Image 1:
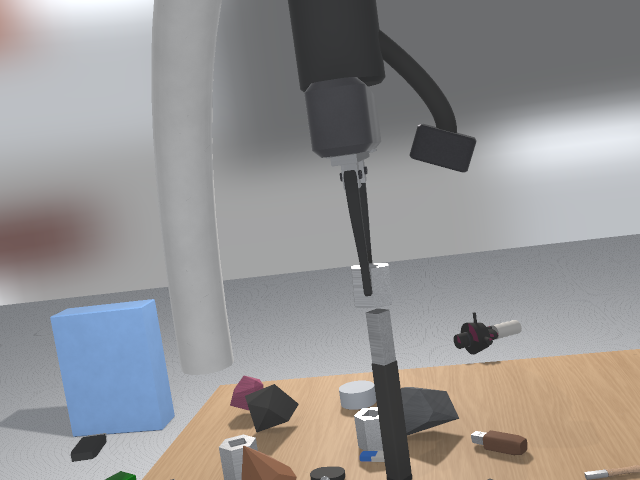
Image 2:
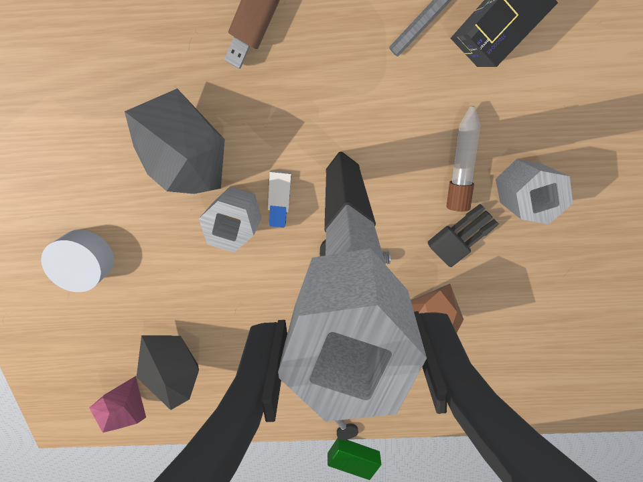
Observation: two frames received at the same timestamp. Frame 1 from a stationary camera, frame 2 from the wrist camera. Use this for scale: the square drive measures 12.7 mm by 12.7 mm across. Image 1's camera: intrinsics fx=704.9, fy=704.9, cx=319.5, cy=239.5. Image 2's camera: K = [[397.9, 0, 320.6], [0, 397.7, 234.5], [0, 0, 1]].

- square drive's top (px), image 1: (377, 311)
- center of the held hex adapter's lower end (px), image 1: (372, 304)
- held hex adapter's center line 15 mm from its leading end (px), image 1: (371, 283)
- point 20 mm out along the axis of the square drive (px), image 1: (373, 283)
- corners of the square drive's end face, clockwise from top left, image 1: (364, 312), (377, 308), (390, 309), (377, 314)
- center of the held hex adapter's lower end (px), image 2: (350, 297)
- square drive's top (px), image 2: (356, 278)
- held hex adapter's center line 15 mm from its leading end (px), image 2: (349, 330)
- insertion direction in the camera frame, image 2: [0.02, -0.39, 0.92]
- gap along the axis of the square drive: 0.0048 m
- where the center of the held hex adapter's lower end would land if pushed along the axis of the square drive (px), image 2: (349, 288)
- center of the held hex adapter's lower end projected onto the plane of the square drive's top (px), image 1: (373, 310)

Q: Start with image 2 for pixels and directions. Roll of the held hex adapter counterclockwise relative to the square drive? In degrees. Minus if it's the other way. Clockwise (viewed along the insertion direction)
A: +18

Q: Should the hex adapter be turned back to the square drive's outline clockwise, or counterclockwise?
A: clockwise

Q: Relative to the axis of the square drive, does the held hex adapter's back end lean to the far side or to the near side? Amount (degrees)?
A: near side, 3°

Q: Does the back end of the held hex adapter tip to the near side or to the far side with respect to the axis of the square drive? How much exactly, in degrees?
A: near side, 3°

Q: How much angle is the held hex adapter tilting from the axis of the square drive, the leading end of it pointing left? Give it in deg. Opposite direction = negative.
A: -3

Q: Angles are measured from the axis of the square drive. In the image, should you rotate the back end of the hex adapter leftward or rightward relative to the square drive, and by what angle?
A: Rightward, 3°

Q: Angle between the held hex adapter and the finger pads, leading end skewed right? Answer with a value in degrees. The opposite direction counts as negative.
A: +3

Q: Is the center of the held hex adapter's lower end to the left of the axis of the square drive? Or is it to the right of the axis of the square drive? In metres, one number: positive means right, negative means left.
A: -0.0022

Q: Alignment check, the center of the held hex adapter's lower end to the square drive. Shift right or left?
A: right

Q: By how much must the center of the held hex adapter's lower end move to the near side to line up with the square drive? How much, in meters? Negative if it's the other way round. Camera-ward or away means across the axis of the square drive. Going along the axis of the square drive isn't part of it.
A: +0.0027

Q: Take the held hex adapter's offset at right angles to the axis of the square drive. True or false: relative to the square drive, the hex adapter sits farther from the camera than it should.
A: True

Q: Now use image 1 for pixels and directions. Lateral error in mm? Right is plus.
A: -2.6 mm
